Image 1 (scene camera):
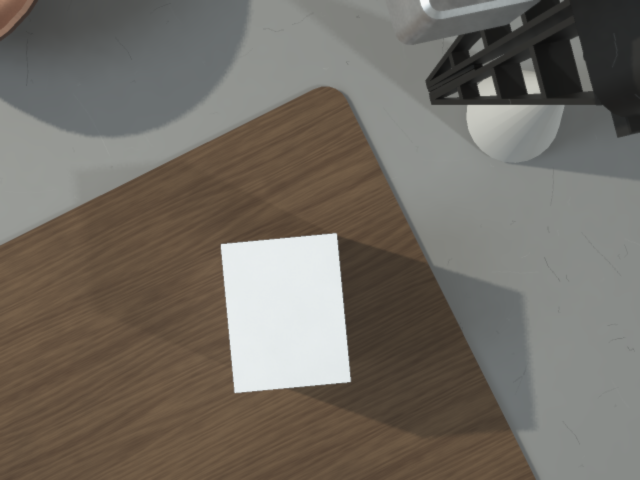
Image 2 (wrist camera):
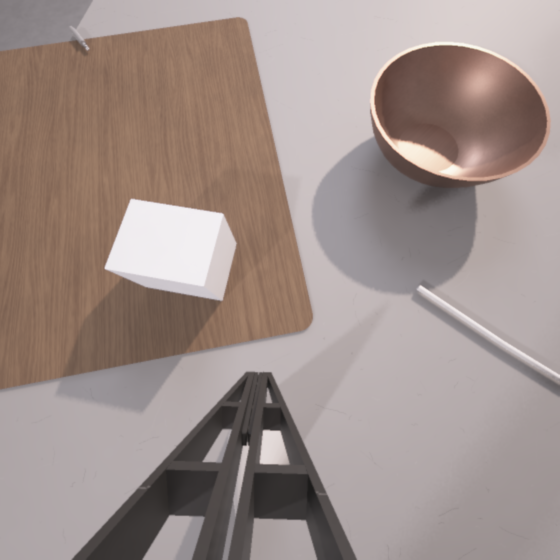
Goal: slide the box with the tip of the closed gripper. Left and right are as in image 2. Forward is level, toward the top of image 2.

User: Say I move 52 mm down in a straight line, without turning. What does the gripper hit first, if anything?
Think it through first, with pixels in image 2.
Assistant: Path of the gripper's tip: [258, 377] to [266, 367]
Height above the table: 122 mm to 70 mm
Nothing is in the way.
Answer: Nothing
